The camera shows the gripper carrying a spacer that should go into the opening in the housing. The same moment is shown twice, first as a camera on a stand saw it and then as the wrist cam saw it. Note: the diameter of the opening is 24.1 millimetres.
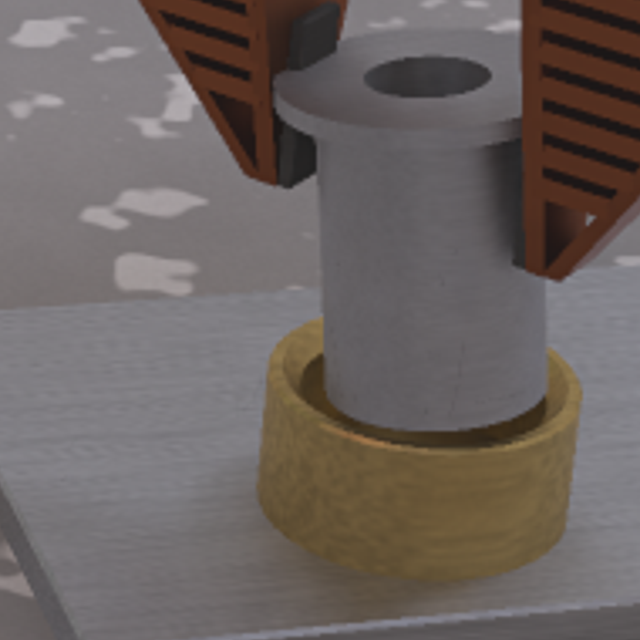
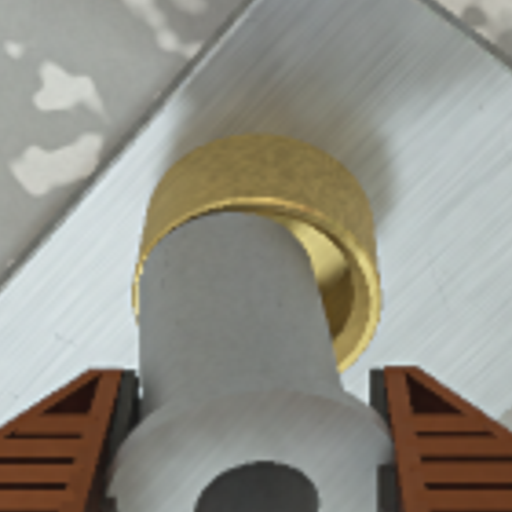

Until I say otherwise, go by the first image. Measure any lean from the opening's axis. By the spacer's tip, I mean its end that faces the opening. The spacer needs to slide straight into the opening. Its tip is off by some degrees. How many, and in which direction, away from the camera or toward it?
4 degrees, toward the camera.

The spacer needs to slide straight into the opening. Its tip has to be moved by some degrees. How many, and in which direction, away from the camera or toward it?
4 degrees, away from the camera.

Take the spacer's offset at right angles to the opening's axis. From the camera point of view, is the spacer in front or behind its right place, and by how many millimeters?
In front, 5.2 mm

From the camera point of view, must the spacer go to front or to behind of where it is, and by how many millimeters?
To behind, 5.2 mm

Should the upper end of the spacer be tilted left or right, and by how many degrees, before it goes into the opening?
Right, 7 degrees

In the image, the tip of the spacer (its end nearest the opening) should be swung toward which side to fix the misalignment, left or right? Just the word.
left

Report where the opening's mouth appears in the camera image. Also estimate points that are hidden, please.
[425, 375]

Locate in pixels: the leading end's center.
[436, 386]

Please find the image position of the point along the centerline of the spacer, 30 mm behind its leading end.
[427, 90]

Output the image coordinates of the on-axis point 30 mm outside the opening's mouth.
[456, 92]

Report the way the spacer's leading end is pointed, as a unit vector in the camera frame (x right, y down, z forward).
[0.05, 0.94, 0.35]

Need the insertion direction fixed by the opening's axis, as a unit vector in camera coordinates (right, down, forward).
[-0.07, 0.91, 0.42]

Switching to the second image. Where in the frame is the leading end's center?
[226, 286]

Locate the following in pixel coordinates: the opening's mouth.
[256, 304]

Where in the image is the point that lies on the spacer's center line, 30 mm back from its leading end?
[255, 497]

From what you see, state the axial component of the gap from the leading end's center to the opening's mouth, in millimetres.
1.6 mm

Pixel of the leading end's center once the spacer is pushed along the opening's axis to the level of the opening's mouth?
[227, 277]

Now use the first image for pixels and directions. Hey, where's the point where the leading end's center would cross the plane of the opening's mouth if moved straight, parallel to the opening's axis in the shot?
[434, 401]

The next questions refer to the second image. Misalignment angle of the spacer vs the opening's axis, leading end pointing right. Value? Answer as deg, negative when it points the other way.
-8

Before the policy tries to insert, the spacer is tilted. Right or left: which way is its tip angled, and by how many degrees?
Left, 8 degrees
